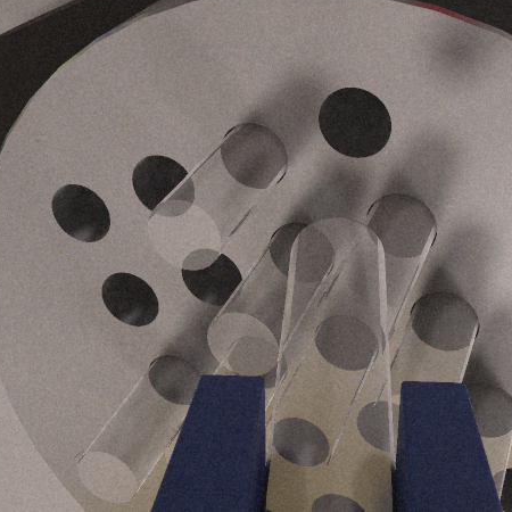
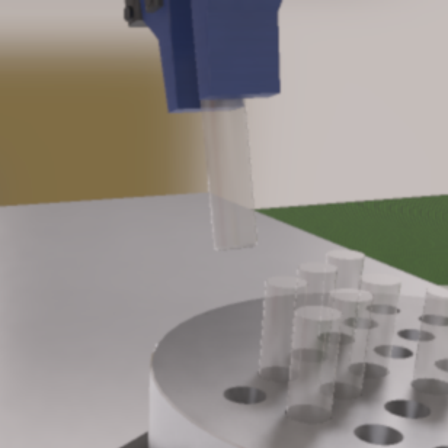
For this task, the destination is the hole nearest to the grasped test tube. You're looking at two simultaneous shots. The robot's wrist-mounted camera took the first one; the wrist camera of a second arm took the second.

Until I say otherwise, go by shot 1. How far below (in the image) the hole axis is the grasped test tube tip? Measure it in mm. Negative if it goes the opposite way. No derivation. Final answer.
+0.3
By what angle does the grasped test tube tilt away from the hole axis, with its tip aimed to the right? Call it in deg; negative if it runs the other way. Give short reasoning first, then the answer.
Tip at (337, 254)
30 mm back along its center line: (333, 392)
If it were straight, that would be at (262, 383)
The difference has a component of 68.7 px to the right
At about 8.53 px/mm, that's 68.7 / 8.53 = 8.1 mm
Its tail end leans asin(8.1 / 30) = 16° that way, so its tip points to the left
Answer: -16
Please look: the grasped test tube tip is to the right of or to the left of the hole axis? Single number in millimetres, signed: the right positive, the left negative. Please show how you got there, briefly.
Tip at (337, 254), hole at (354, 123)
Gap along the axis ≈ 44.8 mm
Pushed straight in, it lands at (409, 131)
Its miss has a component of 54.9 px to the right
Scale that way ≈ 5.42 px/mm
Offset = 54.9 / 5.42 = 10.1 mm
Answer: +10.1
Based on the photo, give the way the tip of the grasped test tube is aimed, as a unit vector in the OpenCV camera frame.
[0.02, -0.47, 0.88]
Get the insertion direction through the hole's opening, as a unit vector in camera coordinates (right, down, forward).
[0.29, -0.45, 0.85]
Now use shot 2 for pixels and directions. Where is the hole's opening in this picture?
(244, 395)
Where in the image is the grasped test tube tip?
(236, 248)
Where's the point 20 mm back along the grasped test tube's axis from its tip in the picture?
(230, 181)
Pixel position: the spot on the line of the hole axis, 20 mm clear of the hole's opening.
(248, 335)
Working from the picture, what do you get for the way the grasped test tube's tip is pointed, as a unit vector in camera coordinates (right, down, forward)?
[0.11, 0.98, 0.17]
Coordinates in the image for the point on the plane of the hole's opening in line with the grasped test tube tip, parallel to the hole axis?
(228, 383)
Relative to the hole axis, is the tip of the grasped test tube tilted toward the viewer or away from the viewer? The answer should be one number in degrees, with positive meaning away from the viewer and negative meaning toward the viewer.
-13
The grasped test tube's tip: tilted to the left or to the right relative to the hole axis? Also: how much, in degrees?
9 deg right
